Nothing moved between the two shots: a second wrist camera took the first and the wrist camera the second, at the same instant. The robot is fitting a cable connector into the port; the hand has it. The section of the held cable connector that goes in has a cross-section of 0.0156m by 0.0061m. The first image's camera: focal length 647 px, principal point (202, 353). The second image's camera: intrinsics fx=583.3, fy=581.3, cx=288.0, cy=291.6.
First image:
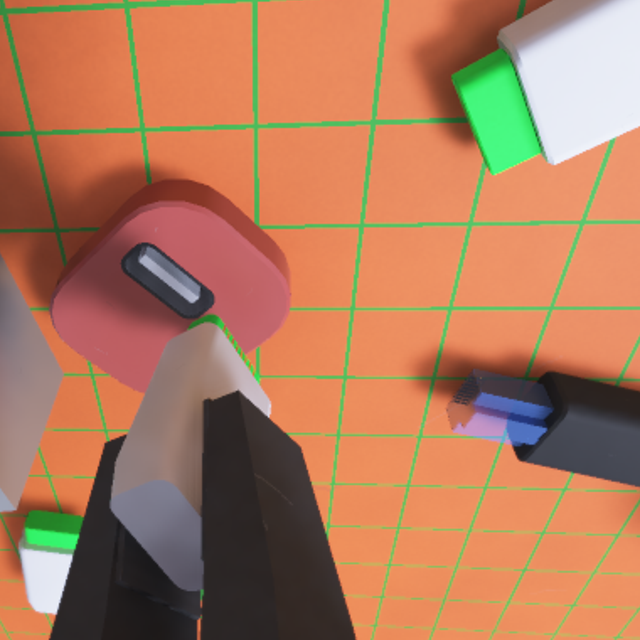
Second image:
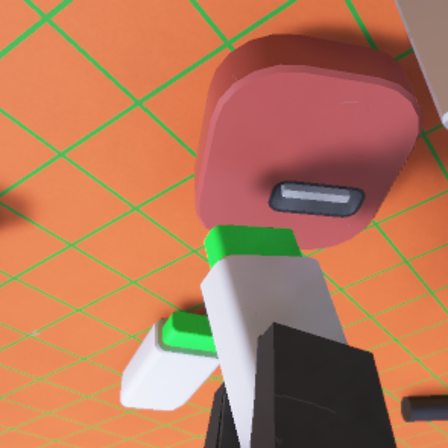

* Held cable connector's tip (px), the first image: (224, 353)
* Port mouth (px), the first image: (168, 282)
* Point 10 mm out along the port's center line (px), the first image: (161, 318)
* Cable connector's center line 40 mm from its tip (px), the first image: (179, 525)
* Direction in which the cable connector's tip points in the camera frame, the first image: [0.16, -0.50, 0.85]
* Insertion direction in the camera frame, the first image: [0.08, -0.66, 0.74]
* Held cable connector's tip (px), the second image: (249, 236)
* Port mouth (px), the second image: (317, 199)
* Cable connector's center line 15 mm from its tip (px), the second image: (273, 314)
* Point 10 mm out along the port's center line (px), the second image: (325, 242)
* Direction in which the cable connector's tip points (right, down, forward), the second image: [-0.28, -0.87, 0.41]
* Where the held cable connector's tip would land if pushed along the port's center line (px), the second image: (245, 197)
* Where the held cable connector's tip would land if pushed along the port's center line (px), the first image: (227, 321)
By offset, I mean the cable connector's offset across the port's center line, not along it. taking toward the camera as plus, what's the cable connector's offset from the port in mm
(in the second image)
+3 mm
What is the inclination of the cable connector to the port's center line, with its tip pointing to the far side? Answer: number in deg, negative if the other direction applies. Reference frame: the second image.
-8
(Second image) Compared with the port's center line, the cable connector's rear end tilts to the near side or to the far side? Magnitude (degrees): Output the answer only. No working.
Far side, 8°
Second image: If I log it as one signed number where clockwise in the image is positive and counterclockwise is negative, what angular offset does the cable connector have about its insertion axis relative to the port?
12°
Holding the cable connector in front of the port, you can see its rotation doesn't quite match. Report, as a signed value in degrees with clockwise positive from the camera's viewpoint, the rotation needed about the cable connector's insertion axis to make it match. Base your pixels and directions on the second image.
-12 degrees
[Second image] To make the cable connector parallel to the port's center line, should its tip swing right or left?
Right
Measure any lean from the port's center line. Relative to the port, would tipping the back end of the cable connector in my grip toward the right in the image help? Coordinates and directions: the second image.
No
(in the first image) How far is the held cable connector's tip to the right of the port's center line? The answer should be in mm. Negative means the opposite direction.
11
